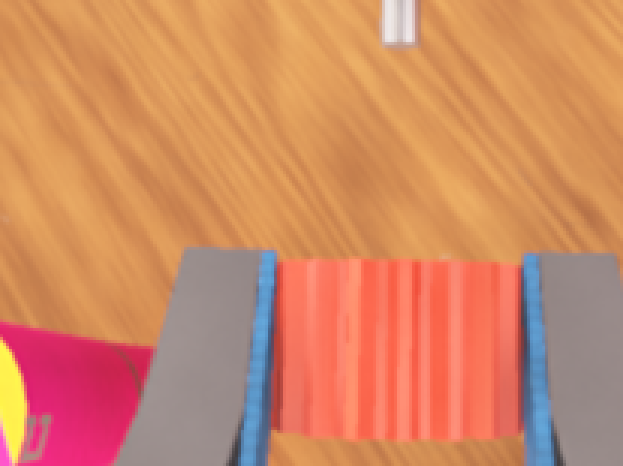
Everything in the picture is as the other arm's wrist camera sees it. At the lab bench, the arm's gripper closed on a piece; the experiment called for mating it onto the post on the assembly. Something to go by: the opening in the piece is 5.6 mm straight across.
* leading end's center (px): x=399, y=264
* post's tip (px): x=401, y=45
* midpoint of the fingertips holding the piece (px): x=399, y=281
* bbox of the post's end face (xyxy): [381, 41, 420, 49]
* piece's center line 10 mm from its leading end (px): x=398, y=350
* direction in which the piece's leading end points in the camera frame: [0.01, -0.96, 0.29]
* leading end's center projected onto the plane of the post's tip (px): x=400, y=47
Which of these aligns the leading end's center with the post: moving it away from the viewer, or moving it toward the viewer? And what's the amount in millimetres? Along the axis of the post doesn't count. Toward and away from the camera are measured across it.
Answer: 1.5 mm toward
